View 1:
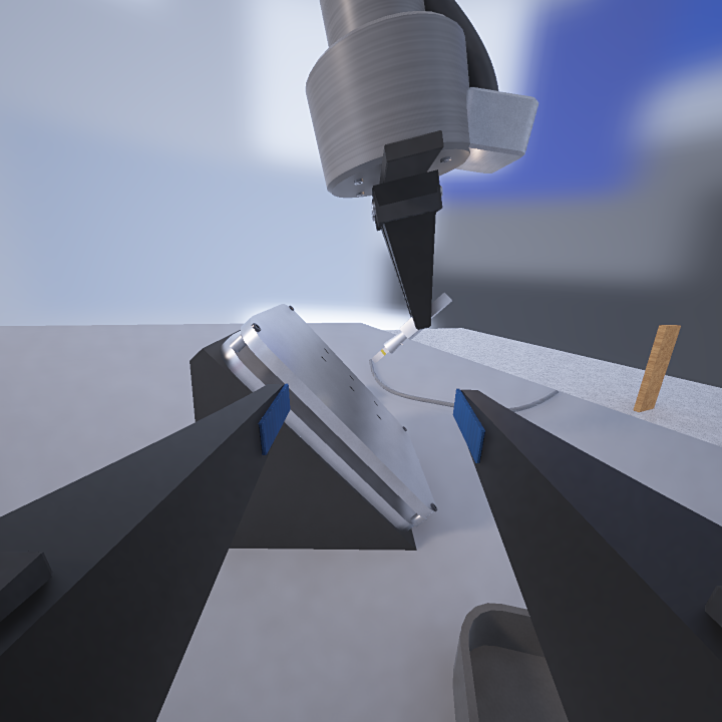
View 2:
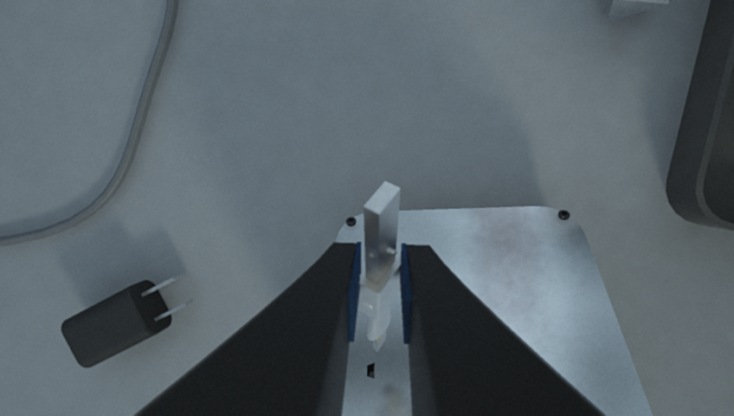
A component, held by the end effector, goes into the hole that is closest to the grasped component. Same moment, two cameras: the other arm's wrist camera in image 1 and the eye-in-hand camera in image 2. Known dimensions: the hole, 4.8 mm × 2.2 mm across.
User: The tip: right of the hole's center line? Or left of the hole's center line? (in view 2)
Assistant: right
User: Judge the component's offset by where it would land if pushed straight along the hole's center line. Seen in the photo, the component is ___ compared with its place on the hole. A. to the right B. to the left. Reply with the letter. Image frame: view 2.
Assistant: A
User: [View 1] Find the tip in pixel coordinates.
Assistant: (373, 361)
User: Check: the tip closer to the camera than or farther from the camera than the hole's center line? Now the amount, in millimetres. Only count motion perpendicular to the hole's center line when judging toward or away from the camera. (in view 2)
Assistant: 1 mm closer
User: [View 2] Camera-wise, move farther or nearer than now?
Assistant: Farther
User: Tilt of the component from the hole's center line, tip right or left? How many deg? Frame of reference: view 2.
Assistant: 5° left
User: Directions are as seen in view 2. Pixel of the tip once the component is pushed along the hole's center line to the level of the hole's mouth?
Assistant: (383, 370)
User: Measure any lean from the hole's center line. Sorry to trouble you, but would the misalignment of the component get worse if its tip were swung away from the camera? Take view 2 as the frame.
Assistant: Yes
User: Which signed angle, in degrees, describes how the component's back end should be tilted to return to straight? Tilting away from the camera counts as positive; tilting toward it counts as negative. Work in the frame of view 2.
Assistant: +3°
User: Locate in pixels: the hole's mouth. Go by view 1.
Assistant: (351, 377)
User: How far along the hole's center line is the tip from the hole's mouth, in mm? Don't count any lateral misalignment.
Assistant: 20 mm
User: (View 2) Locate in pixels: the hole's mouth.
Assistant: (370, 370)
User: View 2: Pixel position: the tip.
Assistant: (378, 344)
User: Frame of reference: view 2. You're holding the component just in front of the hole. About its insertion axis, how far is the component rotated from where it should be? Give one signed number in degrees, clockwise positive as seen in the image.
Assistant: +31°
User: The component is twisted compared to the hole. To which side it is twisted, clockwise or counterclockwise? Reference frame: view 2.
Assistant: Clockwise
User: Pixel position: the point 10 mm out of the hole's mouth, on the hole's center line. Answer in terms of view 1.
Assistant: (362, 368)
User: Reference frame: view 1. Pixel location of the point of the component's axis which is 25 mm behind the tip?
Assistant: (401, 336)
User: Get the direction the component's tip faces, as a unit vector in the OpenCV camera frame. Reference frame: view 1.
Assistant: [-0.73, 0.64, 0.24]
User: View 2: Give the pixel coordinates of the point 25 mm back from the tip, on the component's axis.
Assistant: (379, 303)
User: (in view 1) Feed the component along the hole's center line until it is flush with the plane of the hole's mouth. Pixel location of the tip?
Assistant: (351, 379)
